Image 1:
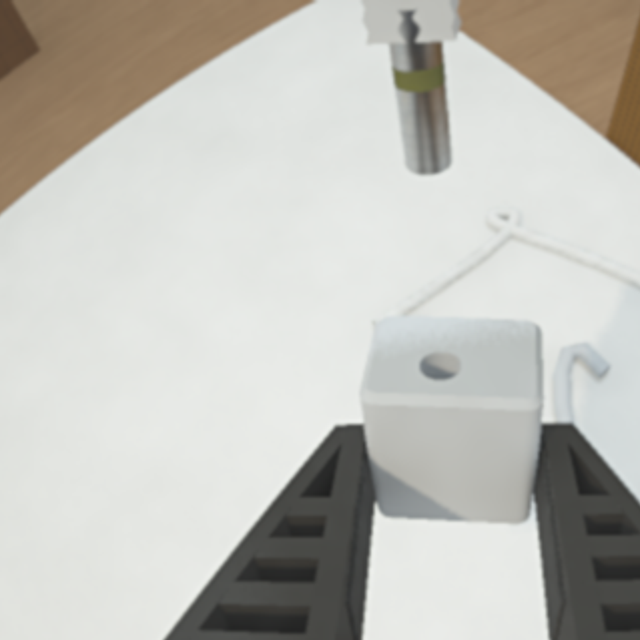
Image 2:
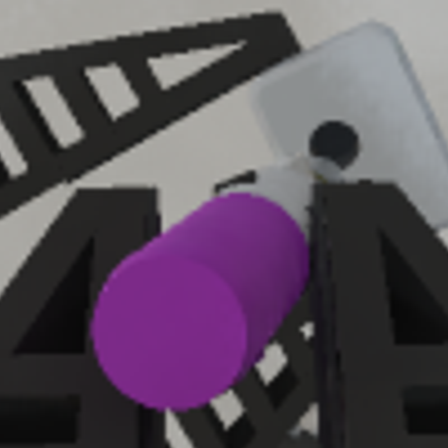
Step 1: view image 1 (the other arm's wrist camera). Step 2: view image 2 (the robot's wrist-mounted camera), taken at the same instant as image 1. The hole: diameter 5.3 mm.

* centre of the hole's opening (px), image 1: (440, 365)
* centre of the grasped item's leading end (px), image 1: (429, 163)
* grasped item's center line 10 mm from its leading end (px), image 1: (418, 72)
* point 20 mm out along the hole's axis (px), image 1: (435, 227)
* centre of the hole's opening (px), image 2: (334, 146)
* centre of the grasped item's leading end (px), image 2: (317, 184)
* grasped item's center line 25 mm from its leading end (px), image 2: (273, 228)
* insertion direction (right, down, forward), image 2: [0.08, -0.20, 0.98]
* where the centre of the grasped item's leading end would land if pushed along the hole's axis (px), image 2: (319, 151)
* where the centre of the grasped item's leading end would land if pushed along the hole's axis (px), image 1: (437, 374)

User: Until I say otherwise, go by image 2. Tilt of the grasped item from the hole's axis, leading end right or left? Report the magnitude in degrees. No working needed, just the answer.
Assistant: 7° right

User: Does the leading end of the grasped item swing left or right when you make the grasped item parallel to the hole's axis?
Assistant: left

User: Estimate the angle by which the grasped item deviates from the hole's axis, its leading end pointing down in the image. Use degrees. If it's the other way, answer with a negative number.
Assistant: 0

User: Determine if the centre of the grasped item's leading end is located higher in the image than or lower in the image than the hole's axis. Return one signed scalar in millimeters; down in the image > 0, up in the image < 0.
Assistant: +0.6
